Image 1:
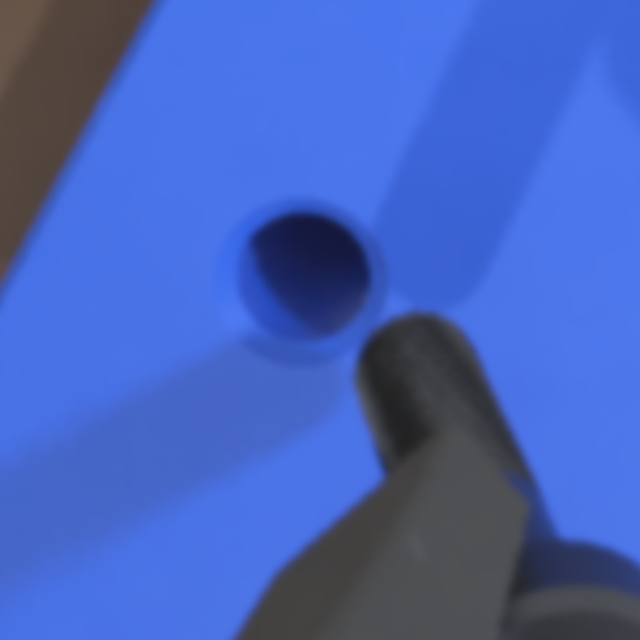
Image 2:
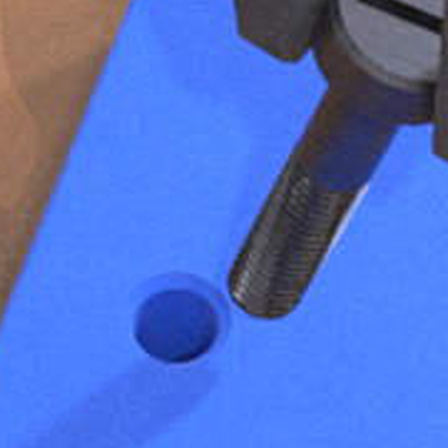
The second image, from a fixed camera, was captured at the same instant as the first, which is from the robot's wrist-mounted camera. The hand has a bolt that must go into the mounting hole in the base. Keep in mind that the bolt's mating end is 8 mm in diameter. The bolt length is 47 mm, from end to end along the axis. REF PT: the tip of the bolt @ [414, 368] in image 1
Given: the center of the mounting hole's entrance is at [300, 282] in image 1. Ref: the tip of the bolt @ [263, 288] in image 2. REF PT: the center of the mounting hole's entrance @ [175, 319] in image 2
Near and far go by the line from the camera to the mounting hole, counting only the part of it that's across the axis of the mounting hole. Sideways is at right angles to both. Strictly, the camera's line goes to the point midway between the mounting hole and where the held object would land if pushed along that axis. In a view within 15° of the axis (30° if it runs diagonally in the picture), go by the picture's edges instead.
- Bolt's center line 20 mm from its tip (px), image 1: [467, 503]
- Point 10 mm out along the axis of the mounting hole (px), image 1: [276, 335]
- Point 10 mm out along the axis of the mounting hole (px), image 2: [176, 269]
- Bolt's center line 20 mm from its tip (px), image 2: [322, 181]
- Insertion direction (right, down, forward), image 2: [-0.02, 0.53, 0.85]
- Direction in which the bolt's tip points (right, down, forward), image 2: [-0.28, 0.52, 0.81]
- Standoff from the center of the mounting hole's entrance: 8.2 mm
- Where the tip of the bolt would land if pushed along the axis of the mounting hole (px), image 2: [260, 329]
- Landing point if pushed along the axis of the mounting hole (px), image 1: [428, 324]

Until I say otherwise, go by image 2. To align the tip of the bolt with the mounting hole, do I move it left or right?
Left

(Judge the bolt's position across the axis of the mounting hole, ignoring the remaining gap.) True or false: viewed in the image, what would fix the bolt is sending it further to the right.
False

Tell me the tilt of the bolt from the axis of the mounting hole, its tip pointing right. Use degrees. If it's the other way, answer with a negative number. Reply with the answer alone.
-15

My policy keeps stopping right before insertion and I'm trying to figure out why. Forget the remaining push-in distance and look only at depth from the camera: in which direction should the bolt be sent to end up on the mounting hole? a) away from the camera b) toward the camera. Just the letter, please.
a

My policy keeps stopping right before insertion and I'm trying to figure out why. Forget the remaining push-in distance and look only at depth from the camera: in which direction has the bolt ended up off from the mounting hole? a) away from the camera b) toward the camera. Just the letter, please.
b

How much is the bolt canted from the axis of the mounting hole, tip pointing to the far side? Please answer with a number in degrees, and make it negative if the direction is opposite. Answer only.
-1
